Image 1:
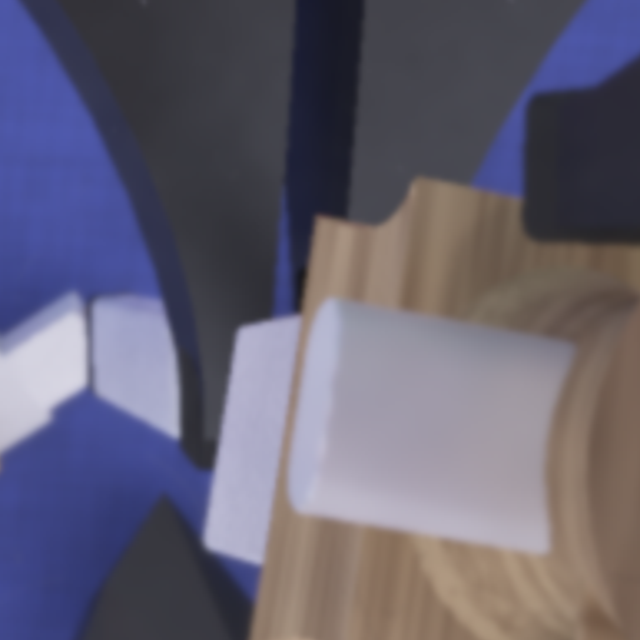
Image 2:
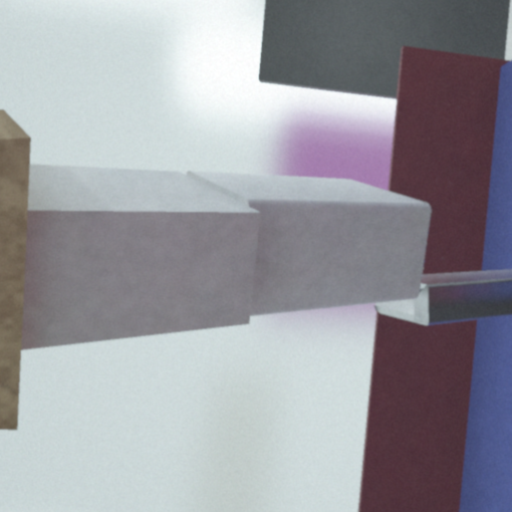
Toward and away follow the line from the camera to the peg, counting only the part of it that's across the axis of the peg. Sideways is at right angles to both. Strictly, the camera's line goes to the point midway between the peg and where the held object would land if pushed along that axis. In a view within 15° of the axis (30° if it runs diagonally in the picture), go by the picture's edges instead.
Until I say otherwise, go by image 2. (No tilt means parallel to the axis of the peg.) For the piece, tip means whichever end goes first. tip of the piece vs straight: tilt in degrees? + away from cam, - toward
+6°
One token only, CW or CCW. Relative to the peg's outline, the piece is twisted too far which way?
CW
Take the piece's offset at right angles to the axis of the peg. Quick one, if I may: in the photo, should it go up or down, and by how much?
Down, 7 mm
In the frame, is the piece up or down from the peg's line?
It's up from the line in the frame.
